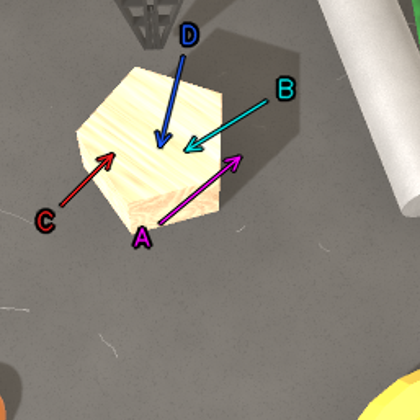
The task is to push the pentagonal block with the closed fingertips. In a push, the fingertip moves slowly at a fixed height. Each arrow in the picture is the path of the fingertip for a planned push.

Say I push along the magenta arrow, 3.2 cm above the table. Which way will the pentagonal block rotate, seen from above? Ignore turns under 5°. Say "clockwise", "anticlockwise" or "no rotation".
anticlockwise
